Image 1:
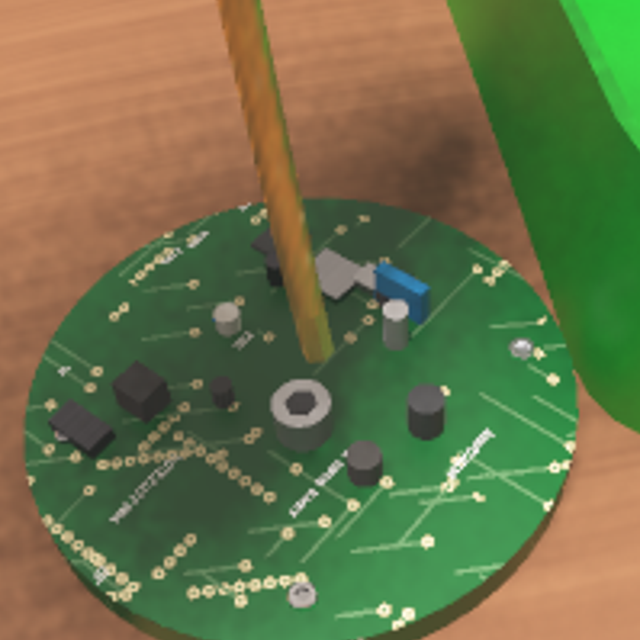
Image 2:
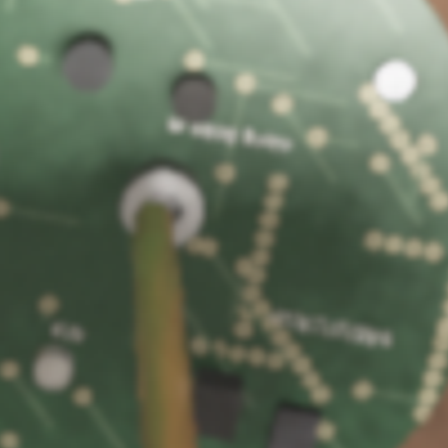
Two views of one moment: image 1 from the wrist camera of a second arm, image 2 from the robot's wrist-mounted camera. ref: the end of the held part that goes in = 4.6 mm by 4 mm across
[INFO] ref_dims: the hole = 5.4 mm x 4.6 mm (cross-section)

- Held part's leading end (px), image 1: (318, 352)
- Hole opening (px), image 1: (300, 402)
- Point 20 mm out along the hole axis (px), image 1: (289, 316)
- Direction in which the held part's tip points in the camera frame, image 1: [0.05, 0.49, 0.87]
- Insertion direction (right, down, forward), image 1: [-0.03, 0.49, 0.87]
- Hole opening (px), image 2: (162, 210)
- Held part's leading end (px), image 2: (152, 216)
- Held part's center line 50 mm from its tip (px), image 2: (168, 438)
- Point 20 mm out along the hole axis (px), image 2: (161, 269)
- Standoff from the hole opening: 12 mm
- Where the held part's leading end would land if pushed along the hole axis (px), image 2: (152, 182)
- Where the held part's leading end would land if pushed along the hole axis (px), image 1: (323, 404)
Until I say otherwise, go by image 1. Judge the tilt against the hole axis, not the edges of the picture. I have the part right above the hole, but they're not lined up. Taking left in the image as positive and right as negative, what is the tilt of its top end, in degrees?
5°
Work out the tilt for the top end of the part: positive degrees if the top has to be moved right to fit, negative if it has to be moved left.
+5°
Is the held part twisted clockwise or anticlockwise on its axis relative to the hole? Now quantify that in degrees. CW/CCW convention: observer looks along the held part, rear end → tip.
Anticlockwise, 5°
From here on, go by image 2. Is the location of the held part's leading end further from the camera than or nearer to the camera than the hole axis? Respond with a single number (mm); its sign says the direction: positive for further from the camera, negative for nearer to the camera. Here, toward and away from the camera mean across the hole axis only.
-3
